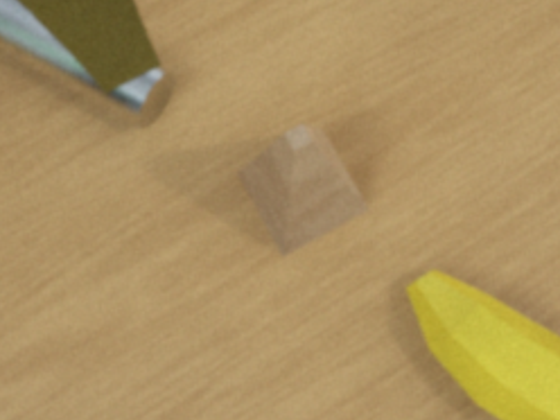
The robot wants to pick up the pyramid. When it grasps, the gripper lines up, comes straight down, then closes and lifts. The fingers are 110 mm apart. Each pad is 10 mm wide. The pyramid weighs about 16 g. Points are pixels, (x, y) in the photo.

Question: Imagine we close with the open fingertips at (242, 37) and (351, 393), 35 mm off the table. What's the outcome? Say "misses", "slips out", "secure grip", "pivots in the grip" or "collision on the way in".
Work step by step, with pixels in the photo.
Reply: Way in: clear.
The fingers overlap it by 27 mm from their tips.
Width at the pads: 18 mm
Once gripped, the pads press on it about 15° from head-on.
Weight: about 16 g
Center of mass: (301, 178), 5 mm horizontally from the middle of where it's gripped
The pads can hold that.
Answer: secure grip
